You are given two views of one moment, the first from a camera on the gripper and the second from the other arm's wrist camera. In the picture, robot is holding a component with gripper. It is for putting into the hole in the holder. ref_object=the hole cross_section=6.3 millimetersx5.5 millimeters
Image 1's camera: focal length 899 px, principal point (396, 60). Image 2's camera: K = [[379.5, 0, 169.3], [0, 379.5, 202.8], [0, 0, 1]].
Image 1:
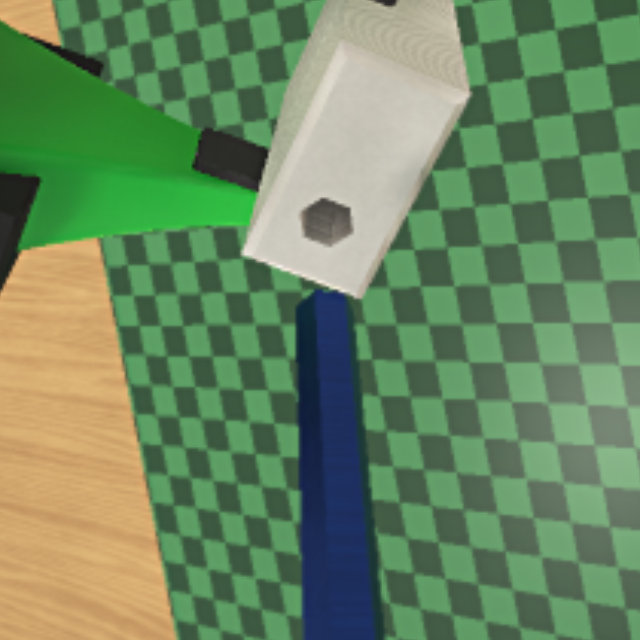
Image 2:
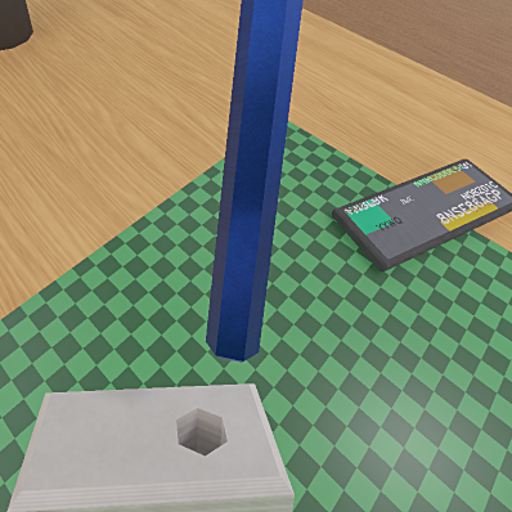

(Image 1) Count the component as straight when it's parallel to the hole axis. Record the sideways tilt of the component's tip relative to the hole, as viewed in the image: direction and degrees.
Left, 7.5°

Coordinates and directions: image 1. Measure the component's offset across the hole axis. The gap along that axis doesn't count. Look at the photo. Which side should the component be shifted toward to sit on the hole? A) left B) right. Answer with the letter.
A

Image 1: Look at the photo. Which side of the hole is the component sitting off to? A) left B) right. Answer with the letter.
B

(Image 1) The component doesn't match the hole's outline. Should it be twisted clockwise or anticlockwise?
clockwise

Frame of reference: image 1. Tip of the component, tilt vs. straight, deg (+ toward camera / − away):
8.1°

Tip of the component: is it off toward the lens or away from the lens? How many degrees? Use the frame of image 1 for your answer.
Toward the lens, 8.1°

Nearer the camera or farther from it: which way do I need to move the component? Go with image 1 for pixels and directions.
Nearer the camera.

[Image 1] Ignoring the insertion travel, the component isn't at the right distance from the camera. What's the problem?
It's too far from the camera.
